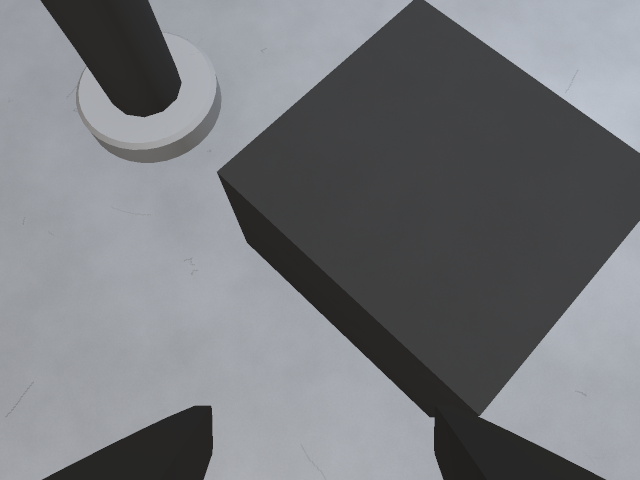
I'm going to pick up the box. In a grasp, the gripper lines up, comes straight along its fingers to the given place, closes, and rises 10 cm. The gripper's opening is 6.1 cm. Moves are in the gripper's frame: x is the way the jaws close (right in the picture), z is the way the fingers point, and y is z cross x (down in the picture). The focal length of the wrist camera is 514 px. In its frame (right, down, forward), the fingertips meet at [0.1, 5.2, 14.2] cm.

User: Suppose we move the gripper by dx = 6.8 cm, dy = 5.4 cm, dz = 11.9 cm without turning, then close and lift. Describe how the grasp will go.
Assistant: A finger catches its edge, and pushes it aside.

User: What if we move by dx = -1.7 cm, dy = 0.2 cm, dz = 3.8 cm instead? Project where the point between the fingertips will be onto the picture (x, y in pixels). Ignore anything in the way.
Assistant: [273, 382]

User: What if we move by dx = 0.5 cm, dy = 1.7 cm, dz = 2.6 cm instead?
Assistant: [338, 441]
